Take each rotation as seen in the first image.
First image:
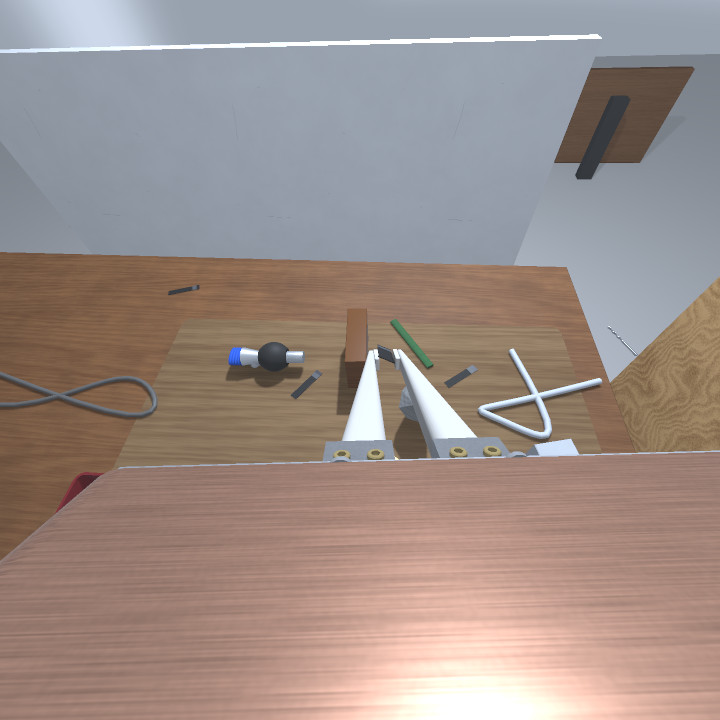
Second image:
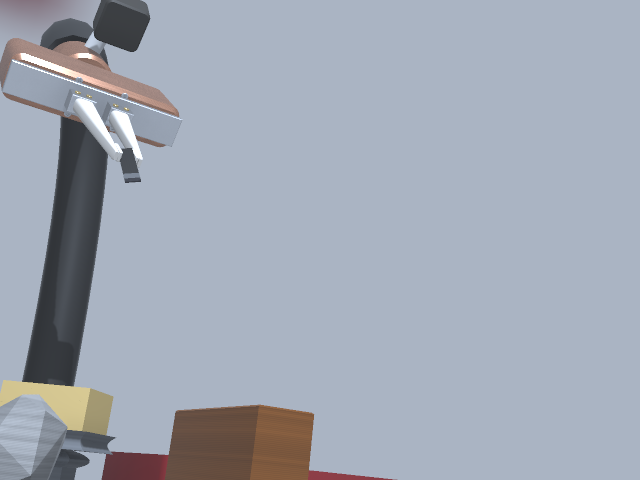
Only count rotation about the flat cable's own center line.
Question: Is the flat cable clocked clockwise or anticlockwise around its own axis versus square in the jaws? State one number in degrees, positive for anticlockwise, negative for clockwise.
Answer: -23.9

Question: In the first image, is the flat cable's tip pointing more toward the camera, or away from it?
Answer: Away

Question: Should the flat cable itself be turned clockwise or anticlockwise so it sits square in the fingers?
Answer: Anticlockwise
